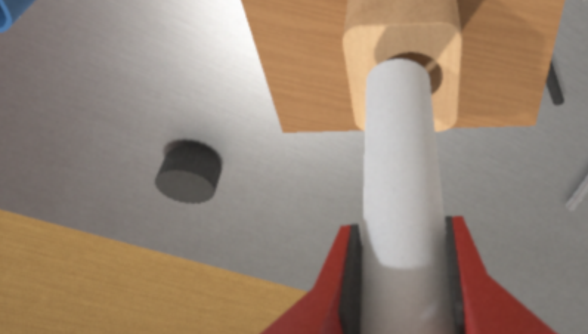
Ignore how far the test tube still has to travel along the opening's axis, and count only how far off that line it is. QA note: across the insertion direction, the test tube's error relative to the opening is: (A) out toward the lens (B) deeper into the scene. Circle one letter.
A
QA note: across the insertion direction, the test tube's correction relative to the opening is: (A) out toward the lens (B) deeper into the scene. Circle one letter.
B
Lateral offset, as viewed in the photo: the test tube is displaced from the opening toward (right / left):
Left
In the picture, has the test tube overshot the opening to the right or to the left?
It has overshot to the left.
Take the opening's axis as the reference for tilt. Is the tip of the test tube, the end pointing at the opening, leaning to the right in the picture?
No
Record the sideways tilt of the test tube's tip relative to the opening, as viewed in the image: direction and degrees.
Left, 2°
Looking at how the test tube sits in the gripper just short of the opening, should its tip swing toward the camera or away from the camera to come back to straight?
Its tip should swing 2° away from the camera.
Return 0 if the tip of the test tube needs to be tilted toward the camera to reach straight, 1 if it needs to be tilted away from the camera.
1
